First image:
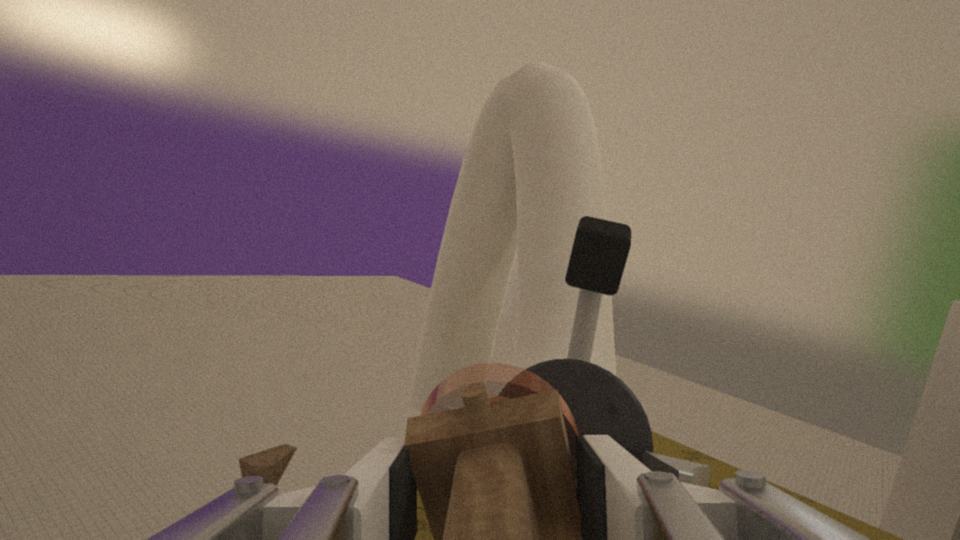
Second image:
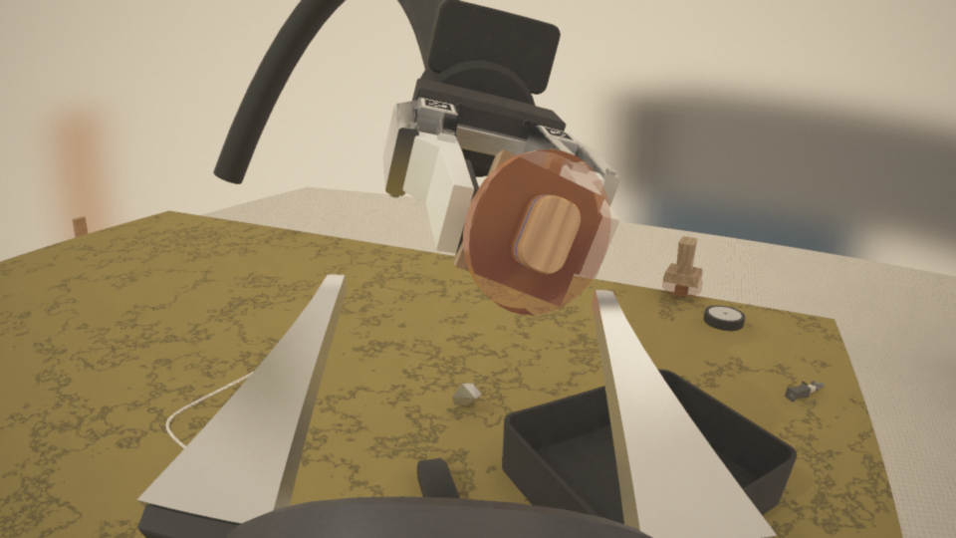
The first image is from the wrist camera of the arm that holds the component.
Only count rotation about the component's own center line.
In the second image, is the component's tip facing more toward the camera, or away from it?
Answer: Toward
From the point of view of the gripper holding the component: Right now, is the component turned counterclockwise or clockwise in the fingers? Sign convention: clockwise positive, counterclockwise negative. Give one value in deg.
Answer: -11
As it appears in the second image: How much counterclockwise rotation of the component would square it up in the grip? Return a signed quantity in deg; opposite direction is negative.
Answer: 11
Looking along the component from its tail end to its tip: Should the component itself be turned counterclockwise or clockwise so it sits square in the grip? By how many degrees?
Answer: Clockwise, 11°
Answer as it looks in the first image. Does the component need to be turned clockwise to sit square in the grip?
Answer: Yes
